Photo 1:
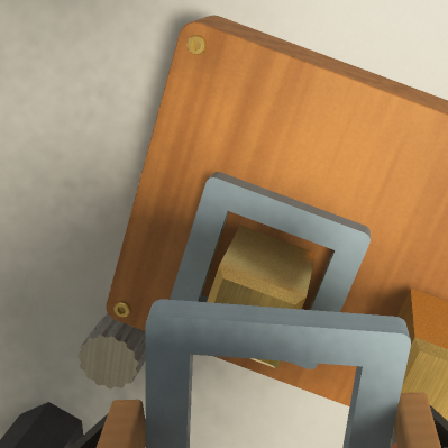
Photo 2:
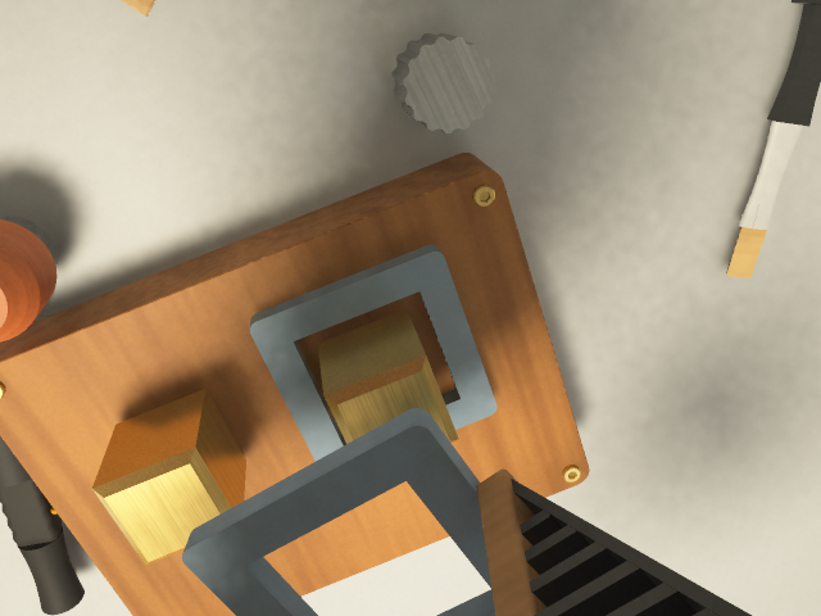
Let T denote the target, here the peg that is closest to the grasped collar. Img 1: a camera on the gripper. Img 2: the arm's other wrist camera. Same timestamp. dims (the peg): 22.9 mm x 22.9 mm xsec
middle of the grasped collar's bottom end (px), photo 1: (270,405)
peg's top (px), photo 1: (247,322)
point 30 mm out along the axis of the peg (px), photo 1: (218,400)
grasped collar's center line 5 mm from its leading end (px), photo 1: (269,424)
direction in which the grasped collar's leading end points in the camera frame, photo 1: [-0.01, -0.41, 0.91]
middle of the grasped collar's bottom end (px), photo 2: (378,564)
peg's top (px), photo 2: (395,423)
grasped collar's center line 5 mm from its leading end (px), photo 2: (377,585)
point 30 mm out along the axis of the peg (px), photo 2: (420,514)
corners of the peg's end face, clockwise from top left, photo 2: (337,404), (422,370), (449,441), (369,473)
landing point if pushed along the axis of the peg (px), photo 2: (359,459)
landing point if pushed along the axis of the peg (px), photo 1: (291,320)
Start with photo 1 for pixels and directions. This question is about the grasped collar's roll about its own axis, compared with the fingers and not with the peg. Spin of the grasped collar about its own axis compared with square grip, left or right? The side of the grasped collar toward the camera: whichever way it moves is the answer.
right
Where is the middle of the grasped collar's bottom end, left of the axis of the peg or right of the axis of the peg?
right
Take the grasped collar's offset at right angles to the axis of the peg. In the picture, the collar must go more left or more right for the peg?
More left
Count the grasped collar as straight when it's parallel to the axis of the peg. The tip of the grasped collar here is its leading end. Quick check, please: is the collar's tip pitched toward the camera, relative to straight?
Yes
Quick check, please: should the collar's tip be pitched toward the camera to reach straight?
No
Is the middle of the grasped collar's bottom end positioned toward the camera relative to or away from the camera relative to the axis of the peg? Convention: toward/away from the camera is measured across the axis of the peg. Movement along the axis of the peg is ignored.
toward
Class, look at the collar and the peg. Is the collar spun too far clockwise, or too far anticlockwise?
anticlockwise
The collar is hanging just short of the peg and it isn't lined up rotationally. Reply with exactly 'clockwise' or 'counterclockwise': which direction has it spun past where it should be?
counterclockwise
